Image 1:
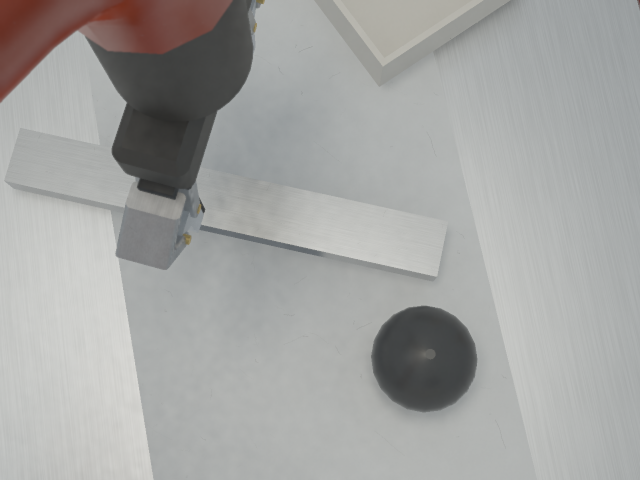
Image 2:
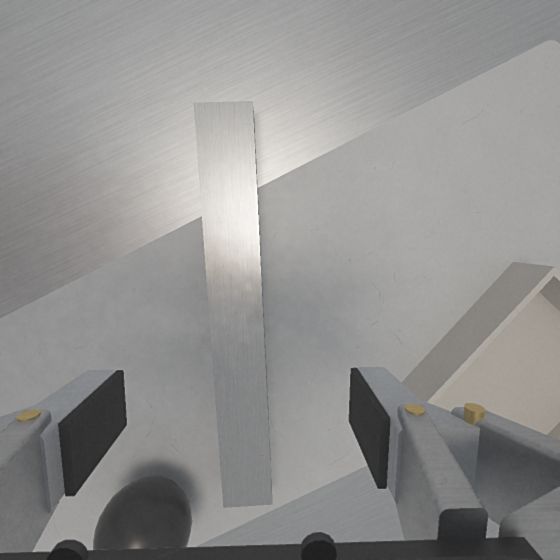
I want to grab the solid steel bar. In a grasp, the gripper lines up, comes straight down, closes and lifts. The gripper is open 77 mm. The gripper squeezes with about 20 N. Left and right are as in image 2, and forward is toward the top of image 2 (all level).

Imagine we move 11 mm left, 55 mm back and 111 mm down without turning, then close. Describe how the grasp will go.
It swings in the fingers, since they grip too far from its center of mass.

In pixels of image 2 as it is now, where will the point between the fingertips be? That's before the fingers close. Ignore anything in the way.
[238, 391]

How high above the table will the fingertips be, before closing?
7 mm

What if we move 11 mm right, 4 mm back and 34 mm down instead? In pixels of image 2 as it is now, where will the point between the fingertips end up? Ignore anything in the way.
[269, 367]

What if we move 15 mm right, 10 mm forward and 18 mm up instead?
[284, 394]

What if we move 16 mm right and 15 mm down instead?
[282, 376]

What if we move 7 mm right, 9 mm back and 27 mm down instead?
[261, 384]

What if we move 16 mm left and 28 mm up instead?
[165, 451]

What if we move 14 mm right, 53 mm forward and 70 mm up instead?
[303, 262]

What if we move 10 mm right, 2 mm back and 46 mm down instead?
[268, 351]

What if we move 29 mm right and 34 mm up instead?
[344, 462]
